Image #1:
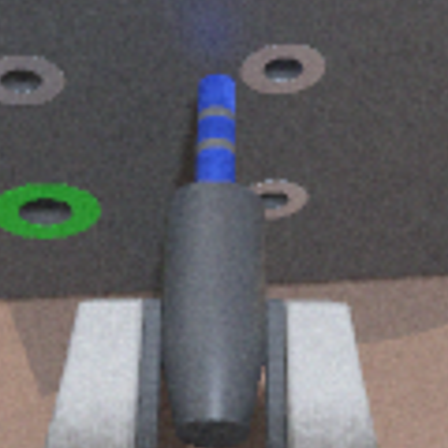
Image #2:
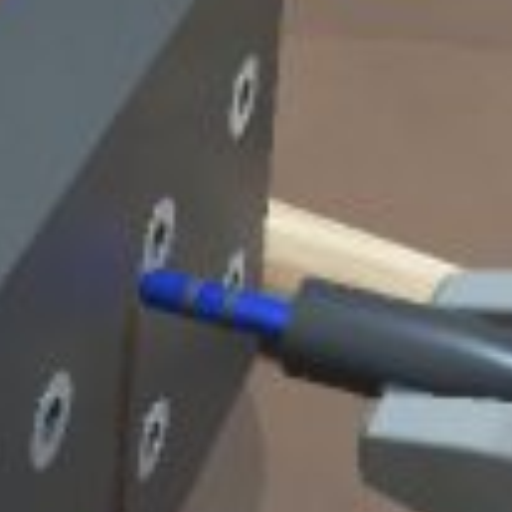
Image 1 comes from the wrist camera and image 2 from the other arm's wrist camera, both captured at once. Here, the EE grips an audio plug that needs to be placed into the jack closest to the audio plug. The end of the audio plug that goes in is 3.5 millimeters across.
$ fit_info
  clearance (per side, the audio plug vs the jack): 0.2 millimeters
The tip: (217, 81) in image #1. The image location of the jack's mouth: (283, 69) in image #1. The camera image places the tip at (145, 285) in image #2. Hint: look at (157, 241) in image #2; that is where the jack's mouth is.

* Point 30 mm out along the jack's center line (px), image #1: (316, 368)
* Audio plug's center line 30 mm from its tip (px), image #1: (213, 378)
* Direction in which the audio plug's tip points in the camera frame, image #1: [-0.01, -0.79, 0.61]
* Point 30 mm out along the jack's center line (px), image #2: (492, 323)
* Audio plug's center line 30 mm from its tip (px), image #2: (485, 373)
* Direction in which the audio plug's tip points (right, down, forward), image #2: [-0.92, -0.23, 0.33]
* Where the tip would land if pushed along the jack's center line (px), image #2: (132, 282)
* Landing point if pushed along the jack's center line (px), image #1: (216, 71)
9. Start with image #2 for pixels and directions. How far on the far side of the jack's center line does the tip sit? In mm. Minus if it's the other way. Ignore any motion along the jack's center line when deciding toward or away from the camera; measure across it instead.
-4.8
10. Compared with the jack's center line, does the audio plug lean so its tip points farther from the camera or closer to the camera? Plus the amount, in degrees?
Farther, 5°
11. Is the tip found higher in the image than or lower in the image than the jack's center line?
Lower
